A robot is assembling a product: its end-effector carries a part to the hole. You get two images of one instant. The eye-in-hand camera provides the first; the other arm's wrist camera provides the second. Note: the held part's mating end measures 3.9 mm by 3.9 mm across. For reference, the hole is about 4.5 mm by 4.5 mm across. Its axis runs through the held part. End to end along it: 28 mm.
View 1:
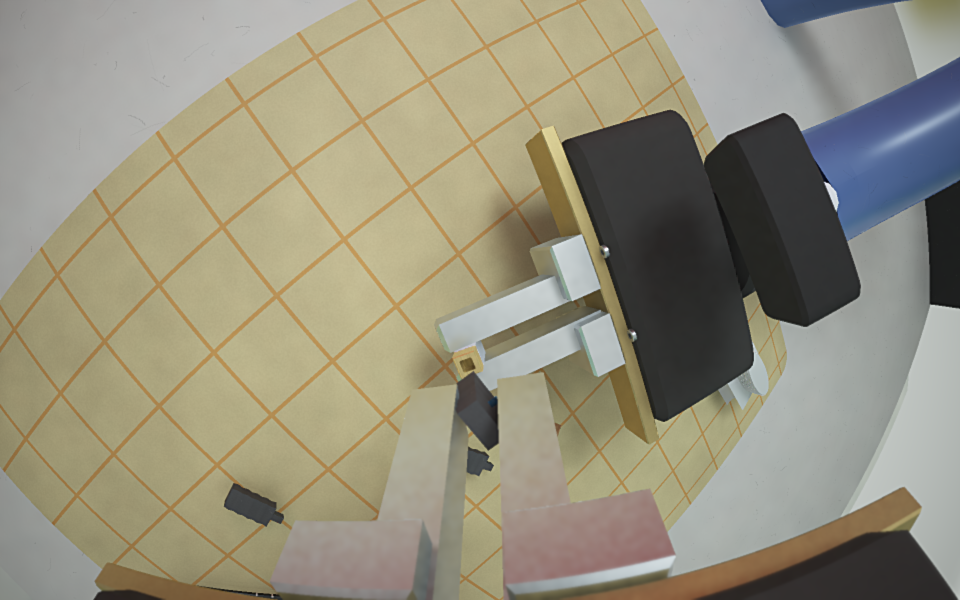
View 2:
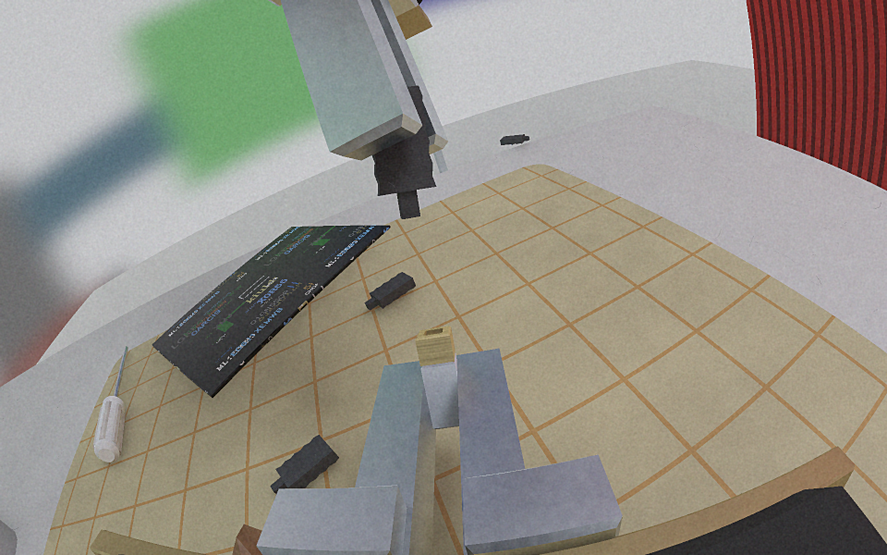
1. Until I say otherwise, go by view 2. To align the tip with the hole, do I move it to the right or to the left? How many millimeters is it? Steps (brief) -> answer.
Tip at (410, 217), hole at (433, 331)
Gap along the axis ≈ 27.1 mm
Pushed straight in, it lands at (432, 337)
Its miss has a component of 1.9 px to the left
Scale that way ≈ 4.34 px/mm
Offset = 1.9 / 4.34 = 0.4 mm
=> right, 0.4 mm
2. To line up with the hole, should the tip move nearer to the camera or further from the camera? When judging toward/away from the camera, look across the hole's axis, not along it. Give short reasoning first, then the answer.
View 2: tip at (410, 217), hole at (433, 331)
View 1: tip at (478, 388), hole at (467, 365)
Let g be the gap along the axis, d the offset away from view 2's camera, and s the offset to the right in view 2
s ≈ -0.4 mm
In view 2 it looks 25.0 mm out along the axis: 0.97 g + 0.24 d = 25.0
In view 1 it looks 4.3 mm across the axis (right is positive): -0.75 d - 0.67 s = 4.3
Solving: g = 27.1 mm, d = -5.4 mm
=> further
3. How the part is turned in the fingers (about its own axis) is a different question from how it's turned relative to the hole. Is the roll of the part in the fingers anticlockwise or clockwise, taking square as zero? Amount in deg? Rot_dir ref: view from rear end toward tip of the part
anticlockwise, 28°
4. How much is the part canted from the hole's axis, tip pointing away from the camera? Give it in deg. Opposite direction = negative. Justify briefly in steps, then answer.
If it were straight, the part would be seen about 92° from end-on
It's seen about 86° from end-on
Its rear end leans 92 - 86 = 6° nearer to the camera, so its tip points further from the camera
=> 6
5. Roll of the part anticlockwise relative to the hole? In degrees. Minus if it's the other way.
16
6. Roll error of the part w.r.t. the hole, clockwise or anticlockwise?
anticlockwise
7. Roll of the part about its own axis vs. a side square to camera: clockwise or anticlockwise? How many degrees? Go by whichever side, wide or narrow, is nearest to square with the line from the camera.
anticlockwise, 8°
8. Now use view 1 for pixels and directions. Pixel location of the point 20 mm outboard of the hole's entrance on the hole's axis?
(462, 386)
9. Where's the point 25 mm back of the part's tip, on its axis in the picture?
(481, 420)
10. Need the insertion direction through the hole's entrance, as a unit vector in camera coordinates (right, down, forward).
[0.05, -0.17, 0.98]
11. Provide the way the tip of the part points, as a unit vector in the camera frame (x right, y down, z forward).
[-0.04, -0.10, 0.99]
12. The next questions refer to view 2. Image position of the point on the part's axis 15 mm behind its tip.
(399, 149)
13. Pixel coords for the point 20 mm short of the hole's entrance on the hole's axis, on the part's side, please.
(418, 248)
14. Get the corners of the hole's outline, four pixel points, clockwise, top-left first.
(425, 330), (443, 328), (442, 332), (423, 335)
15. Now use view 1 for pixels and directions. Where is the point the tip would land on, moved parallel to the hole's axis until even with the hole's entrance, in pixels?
(482, 359)
